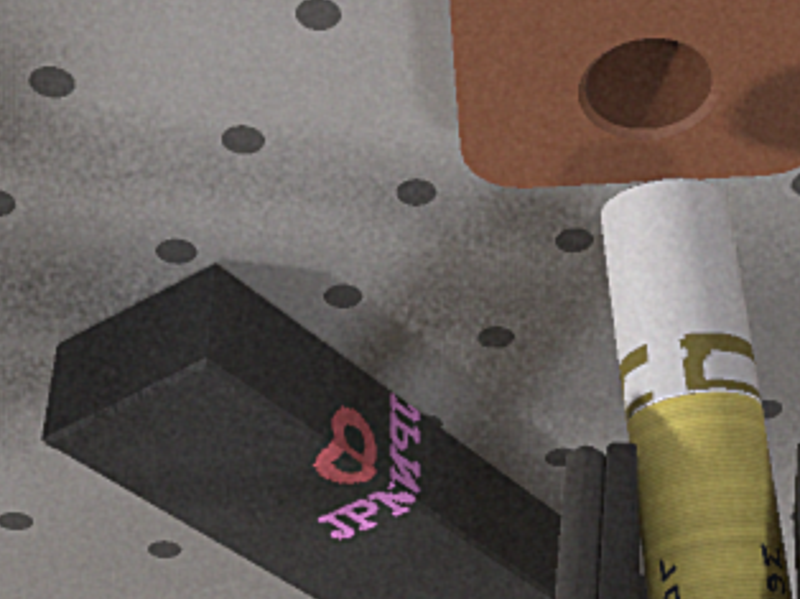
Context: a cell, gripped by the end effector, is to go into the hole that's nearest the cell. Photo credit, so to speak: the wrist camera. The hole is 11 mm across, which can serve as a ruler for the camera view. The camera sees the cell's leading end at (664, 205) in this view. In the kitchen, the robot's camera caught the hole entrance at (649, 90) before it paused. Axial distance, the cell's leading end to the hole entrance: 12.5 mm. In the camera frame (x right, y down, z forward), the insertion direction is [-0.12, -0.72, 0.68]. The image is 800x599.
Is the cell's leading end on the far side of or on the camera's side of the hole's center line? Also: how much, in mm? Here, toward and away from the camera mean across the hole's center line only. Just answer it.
0.9 mm to the far side
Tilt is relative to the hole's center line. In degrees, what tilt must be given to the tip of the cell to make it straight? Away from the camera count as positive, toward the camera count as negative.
+15°
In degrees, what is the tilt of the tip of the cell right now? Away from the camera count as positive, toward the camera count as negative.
-15°
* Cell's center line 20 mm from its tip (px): (697, 437)
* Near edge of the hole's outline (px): (643, 44)
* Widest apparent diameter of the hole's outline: 128 px
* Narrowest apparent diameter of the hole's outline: 90 px
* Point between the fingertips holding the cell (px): (717, 478)
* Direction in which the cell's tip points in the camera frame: [-0.14, -0.87, 0.47]
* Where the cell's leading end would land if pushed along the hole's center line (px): (650, 97)
